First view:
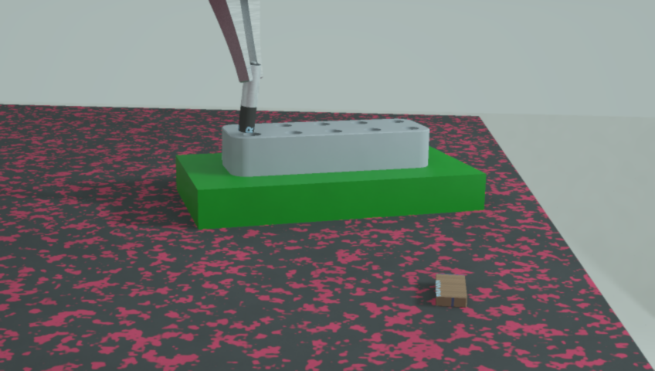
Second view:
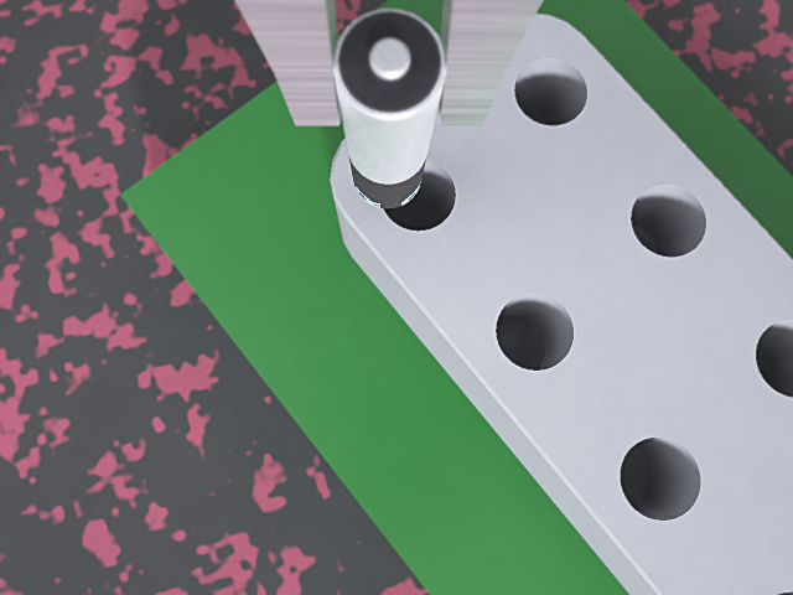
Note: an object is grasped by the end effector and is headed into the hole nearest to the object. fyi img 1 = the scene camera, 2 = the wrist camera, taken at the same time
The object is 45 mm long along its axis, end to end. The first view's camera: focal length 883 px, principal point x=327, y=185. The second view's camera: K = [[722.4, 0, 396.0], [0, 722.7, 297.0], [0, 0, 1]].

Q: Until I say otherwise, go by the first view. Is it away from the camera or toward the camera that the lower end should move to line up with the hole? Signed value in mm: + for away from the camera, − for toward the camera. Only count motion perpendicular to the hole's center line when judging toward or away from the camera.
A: 3.3

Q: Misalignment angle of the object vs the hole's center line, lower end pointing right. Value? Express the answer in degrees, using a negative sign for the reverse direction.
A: -6

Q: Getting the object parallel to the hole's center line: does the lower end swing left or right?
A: right

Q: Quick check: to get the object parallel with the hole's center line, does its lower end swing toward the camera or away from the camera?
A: toward

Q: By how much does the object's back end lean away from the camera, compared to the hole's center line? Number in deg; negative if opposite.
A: -3

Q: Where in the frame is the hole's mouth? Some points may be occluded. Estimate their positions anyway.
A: x=252, y=134

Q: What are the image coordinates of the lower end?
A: x=245, y=131

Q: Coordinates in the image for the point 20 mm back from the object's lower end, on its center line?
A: x=249, y=100

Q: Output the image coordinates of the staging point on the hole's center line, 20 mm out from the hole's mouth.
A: x=252, y=103

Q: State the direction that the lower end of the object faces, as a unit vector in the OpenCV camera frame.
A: [-0.13, 0.95, 0.28]

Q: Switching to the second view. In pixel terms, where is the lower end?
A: x=387, y=175

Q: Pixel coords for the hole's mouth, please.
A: x=418, y=194

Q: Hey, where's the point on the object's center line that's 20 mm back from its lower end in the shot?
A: x=388, y=137

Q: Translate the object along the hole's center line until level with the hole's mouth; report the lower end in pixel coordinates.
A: x=387, y=181

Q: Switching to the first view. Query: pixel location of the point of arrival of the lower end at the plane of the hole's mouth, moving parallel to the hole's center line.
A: x=246, y=135

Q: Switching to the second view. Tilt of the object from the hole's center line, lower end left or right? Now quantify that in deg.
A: 1° left

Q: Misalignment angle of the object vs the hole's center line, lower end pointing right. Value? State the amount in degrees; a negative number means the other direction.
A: -1
